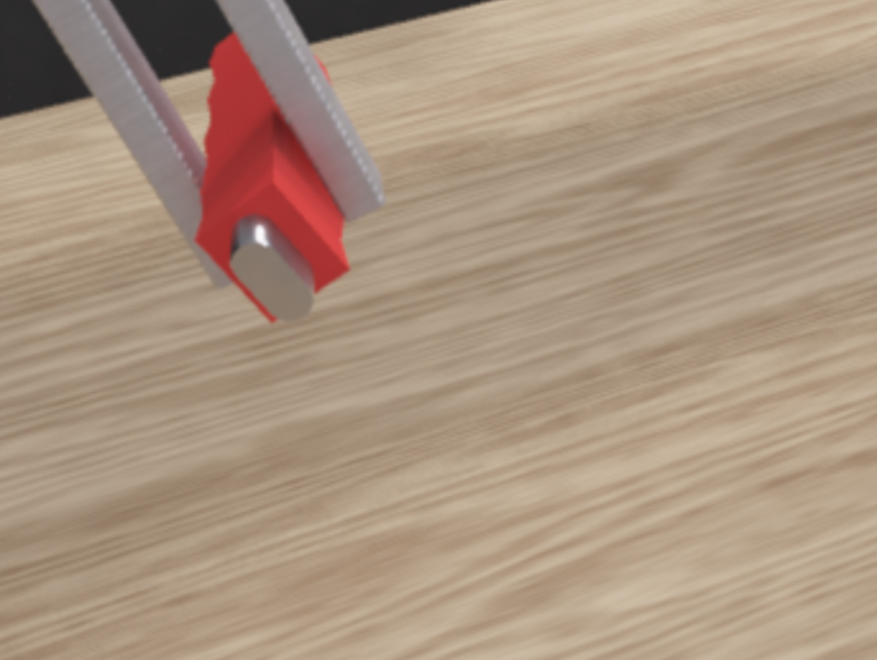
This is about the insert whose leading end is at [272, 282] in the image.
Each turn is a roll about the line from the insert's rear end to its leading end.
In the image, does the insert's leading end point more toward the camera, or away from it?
toward
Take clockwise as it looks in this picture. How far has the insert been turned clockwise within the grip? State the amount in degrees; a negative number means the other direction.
-9
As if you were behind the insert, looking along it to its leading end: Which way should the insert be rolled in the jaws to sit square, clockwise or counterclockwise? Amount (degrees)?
counterclockwise, 9°
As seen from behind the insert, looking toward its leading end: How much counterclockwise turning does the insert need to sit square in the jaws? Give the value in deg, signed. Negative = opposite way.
9
